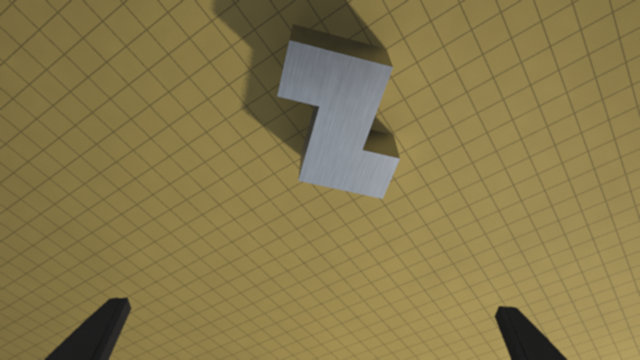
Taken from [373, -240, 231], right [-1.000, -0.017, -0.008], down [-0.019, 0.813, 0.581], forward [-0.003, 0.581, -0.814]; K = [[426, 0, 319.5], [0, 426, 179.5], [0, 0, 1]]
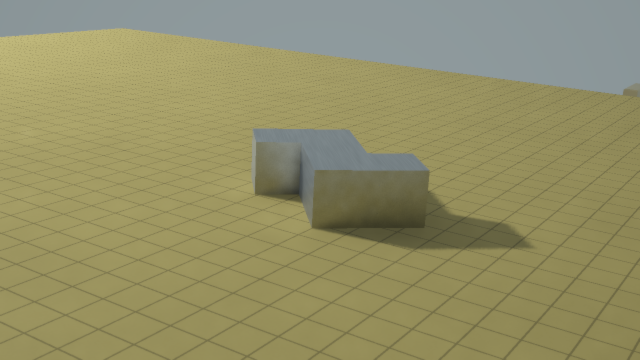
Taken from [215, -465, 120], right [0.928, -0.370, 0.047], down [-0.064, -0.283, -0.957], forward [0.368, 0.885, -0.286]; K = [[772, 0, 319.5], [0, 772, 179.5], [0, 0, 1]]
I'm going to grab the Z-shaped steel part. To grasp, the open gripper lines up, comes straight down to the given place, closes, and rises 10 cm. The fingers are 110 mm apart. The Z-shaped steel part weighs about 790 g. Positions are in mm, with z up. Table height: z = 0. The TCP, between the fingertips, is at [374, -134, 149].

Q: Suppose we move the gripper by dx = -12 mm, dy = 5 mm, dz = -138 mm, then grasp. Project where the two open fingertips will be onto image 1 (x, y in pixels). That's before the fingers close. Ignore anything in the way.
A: [243, 111] and [436, 116]

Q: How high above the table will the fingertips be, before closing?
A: 11 mm

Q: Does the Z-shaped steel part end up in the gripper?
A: Yes

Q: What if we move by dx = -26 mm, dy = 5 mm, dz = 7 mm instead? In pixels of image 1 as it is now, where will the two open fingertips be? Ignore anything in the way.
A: [214, 335] and [588, 343]

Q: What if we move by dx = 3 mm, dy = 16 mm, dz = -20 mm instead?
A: [151, 286] and [457, 293]
